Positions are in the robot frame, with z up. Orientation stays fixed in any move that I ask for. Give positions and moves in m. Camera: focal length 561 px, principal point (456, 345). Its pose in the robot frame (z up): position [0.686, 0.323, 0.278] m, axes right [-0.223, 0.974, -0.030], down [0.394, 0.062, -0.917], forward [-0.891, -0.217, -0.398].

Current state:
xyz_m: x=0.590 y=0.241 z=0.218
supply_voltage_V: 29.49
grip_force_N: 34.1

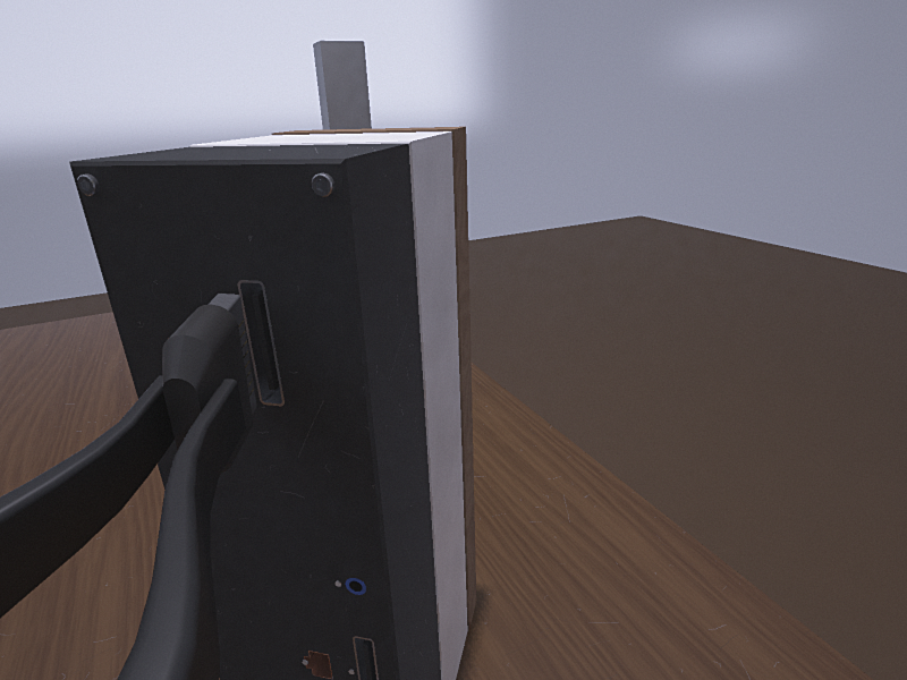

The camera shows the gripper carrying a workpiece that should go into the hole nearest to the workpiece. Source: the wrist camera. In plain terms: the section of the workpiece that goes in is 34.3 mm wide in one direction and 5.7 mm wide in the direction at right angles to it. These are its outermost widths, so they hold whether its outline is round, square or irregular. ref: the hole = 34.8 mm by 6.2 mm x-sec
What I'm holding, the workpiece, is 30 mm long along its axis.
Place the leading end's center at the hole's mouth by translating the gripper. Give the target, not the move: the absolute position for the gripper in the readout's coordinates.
x=0.584 y=0.244 z=0.218

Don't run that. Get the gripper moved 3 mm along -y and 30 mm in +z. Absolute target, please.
x=0.590 y=0.238 z=0.248
